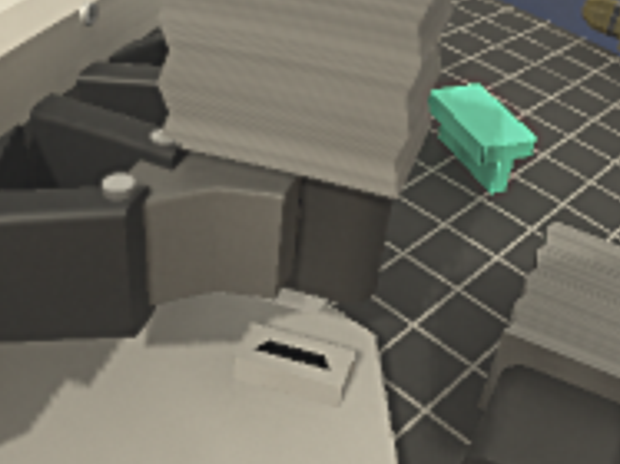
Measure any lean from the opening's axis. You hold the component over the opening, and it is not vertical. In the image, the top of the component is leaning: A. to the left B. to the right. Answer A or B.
B
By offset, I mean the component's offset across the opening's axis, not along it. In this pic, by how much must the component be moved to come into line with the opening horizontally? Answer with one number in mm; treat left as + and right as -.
-2 mm
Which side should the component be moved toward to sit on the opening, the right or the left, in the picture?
right
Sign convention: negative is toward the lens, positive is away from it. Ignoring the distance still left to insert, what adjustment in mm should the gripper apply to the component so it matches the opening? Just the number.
7
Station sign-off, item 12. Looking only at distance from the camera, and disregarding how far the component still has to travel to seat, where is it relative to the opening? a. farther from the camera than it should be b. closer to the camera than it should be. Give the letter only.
b
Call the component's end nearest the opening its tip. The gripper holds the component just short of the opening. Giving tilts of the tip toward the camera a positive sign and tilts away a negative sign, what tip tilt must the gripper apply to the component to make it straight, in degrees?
-5.6°
